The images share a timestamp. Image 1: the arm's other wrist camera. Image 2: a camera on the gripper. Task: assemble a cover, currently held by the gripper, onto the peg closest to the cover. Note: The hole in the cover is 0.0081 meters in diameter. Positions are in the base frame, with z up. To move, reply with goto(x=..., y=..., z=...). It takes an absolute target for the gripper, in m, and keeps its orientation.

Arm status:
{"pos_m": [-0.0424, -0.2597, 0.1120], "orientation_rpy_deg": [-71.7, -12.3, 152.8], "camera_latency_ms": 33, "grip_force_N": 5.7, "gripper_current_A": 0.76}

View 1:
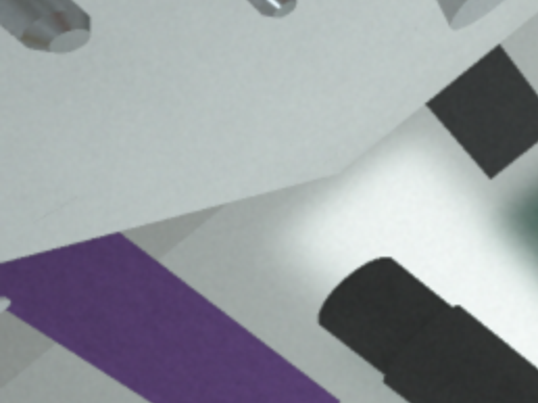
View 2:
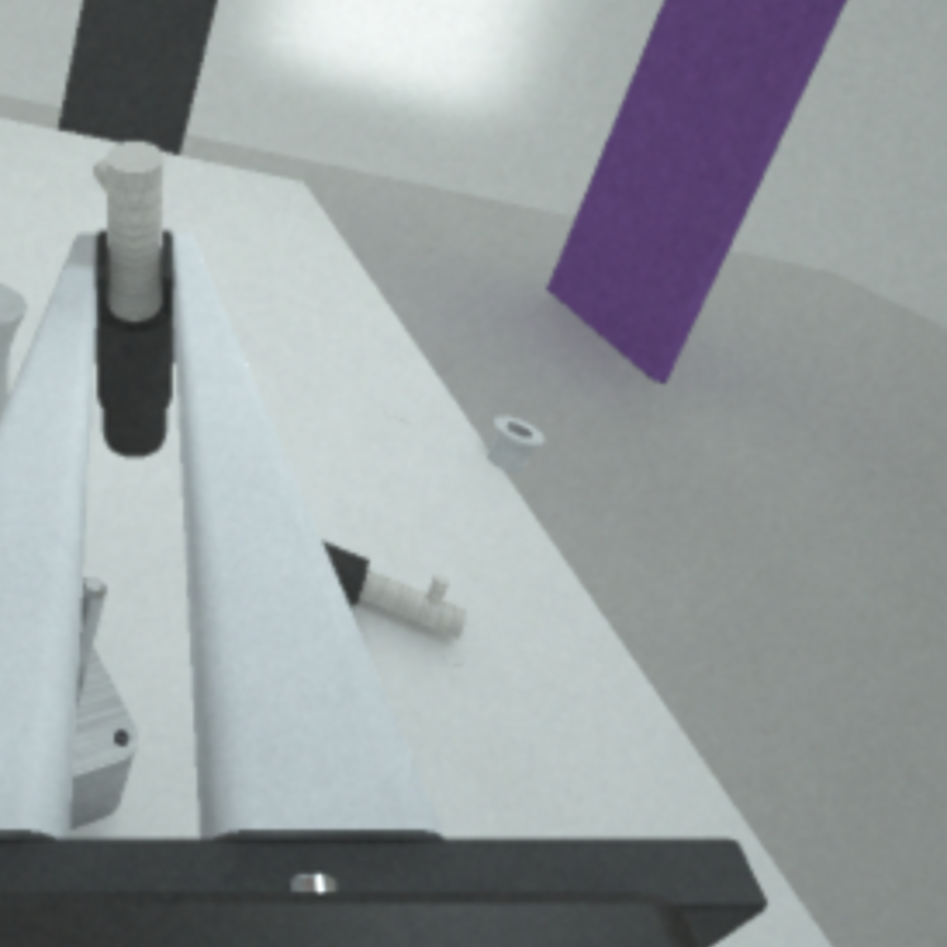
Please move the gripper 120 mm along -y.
goto(x=-0.0424, y=-0.3797, z=0.1120)

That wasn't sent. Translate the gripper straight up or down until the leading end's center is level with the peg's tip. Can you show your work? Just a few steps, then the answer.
Now at [-0.0424, -0.2597, 0.1120]
Move by [0.0000, 0.0000, -0.0425]
x: -0.0424 + 0.0000 = -0.0424
y: -0.2597 + 0.0000 = -0.2597
z: 0.1120 - 0.0425 = 0.0695
So: goto(x=-0.0424, y=-0.2597, z=0.0695)
